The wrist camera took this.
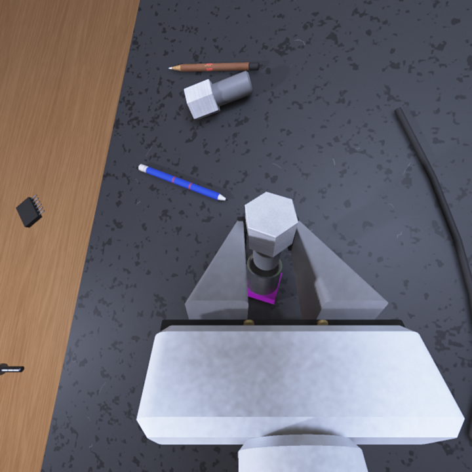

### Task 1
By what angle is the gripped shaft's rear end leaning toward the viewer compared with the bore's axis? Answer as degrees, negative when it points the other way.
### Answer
15.5

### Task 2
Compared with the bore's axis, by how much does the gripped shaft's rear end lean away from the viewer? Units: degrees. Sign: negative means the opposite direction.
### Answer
-15.5

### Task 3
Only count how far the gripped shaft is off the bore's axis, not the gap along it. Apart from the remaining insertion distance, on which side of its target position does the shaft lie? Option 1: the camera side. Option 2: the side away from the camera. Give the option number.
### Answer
1

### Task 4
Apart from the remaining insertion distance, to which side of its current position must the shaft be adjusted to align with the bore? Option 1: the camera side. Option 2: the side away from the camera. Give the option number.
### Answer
2
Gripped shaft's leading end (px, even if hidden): [266, 259]
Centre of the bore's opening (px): [264, 264]
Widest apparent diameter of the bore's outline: 29 px
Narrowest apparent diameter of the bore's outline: 22 px
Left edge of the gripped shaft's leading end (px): [255, 257]
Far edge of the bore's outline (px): [266, 253]
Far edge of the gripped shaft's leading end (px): [267, 249]
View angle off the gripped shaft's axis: 24.7°
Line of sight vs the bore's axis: 39.0°
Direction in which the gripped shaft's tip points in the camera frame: [0.07, 0.50, 0.86]
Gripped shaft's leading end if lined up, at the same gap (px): [265, 257]
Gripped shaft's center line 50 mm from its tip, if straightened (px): [272, 213]
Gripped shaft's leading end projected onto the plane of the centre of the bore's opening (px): [265, 266]
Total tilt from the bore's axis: 15.5°
